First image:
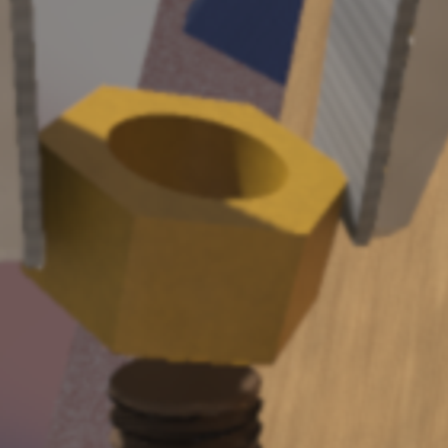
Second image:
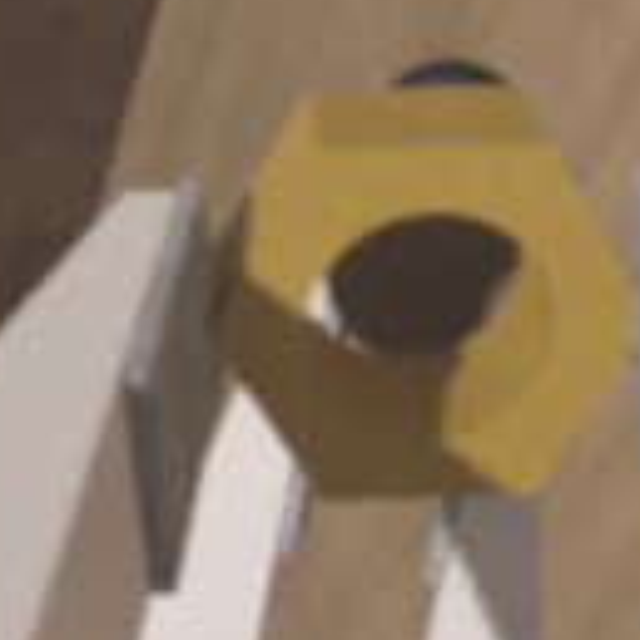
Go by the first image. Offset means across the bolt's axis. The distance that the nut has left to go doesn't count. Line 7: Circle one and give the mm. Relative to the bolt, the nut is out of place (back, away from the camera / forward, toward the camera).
Back, away from the camera, 1 mm
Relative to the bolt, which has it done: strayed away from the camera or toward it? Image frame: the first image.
away
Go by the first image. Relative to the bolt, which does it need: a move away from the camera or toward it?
toward
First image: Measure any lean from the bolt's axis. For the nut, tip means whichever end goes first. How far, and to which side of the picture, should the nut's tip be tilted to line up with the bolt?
10.8° to the right
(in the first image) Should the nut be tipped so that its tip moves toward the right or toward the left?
Its tip should move toward the right.
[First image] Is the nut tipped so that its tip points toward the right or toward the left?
Its tip points toward the left.
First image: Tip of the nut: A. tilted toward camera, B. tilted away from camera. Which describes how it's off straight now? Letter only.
B
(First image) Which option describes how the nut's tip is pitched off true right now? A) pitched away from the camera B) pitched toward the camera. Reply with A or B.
A
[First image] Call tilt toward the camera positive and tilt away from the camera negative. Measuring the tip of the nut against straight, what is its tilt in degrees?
-12.7°
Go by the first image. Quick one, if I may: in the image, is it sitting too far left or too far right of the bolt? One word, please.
left
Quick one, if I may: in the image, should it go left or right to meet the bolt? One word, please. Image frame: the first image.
right
